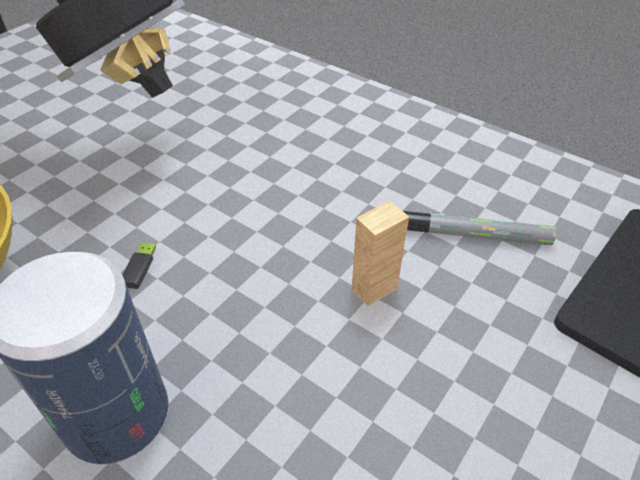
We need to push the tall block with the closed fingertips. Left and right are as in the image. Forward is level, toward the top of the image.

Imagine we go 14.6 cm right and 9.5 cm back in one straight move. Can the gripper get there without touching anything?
Yes.
